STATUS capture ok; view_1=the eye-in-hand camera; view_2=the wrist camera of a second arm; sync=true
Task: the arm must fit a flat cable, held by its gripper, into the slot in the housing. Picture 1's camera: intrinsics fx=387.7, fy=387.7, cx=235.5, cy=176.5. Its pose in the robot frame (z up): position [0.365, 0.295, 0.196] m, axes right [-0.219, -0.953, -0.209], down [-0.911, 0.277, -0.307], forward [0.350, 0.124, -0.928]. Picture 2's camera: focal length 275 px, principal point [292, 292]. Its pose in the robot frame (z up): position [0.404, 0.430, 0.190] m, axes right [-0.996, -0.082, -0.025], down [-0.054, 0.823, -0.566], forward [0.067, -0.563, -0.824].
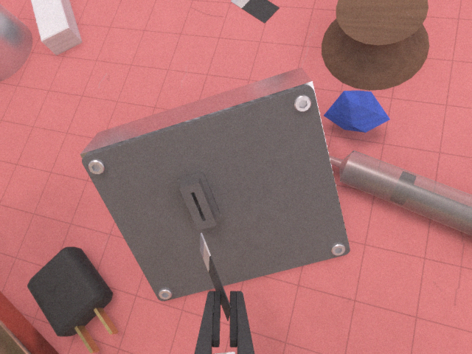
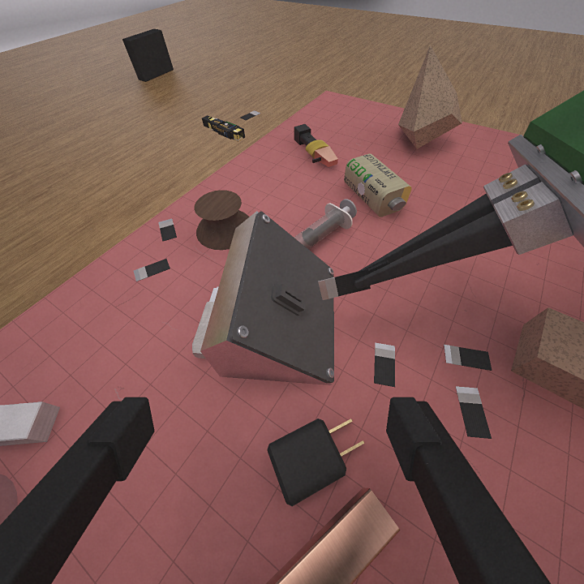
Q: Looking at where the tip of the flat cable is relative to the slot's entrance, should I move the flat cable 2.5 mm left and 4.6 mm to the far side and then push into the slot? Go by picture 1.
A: No. That move goes the wrong way. Tilt the flat cable's tail end 25° left and 24° to the near side, pivoting on its leading end. Turn it 17° counterclockwise, as seen from its tail end. Move the flat cable 2.5 mm left and 4.6 mm to the near side. Then slide it straight in.
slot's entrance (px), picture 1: [198, 207]
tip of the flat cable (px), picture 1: [200, 241]
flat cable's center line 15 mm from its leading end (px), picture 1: [214, 276]
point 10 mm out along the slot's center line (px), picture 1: [196, 220]
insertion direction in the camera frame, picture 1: [-0.02, -0.46, 0.89]
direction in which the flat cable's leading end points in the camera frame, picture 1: [-0.38, -0.75, 0.54]
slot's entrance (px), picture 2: [293, 297]
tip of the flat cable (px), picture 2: [320, 290]
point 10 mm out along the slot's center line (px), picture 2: [305, 291]
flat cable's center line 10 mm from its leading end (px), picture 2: [336, 287]
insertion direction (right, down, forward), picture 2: [-0.72, 0.34, 0.61]
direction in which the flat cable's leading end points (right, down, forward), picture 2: [-0.97, 0.24, 0.10]
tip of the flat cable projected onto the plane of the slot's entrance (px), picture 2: [299, 300]
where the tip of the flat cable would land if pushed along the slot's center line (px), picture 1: [203, 217]
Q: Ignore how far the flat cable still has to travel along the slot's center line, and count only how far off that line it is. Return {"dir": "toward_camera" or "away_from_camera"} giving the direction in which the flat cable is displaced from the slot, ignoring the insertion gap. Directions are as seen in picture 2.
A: {"dir": "away_from_camera"}
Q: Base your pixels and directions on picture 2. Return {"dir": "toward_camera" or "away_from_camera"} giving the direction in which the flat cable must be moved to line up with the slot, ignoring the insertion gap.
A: {"dir": "toward_camera"}
